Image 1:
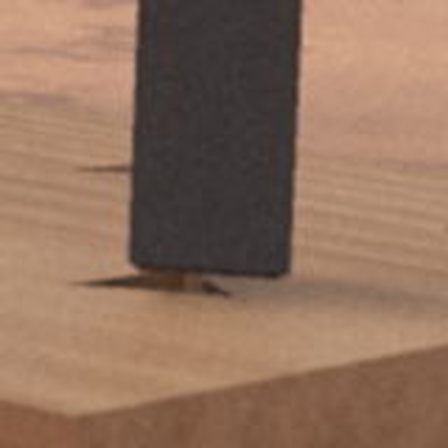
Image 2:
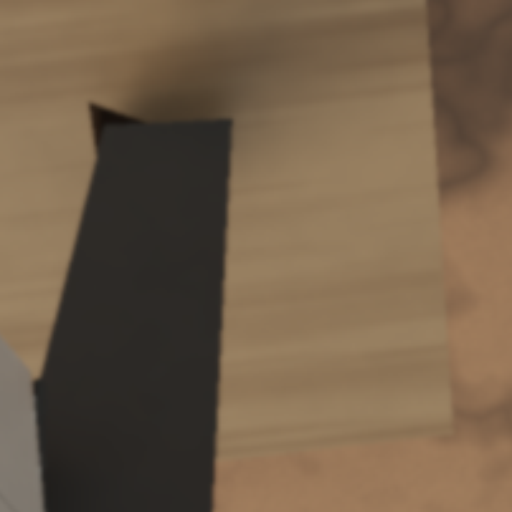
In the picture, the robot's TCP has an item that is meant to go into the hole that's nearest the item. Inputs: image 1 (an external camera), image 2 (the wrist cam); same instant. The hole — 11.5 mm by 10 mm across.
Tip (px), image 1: (197, 274)
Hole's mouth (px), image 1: (161, 282)
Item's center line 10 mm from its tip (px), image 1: (203, 121)
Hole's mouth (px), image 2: (134, 155)
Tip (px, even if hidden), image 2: (171, 154)
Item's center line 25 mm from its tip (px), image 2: (155, 270)
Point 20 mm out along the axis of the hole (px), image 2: (144, 276)
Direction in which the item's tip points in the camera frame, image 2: [0.10, -0.26, 0.96]
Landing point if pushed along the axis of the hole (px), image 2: (170, 149)
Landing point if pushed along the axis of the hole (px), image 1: (197, 289)

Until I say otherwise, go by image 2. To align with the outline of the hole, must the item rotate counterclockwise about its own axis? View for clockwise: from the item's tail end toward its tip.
No

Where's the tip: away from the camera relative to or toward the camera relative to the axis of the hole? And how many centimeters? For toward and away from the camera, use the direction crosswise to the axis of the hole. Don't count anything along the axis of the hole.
0.02 cm toward

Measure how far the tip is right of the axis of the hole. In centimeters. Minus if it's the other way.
0.32

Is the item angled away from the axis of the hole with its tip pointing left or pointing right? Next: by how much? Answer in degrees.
5° right

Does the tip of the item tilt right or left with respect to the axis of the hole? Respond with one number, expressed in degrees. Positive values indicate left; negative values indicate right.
-5

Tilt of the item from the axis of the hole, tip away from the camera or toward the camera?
Away
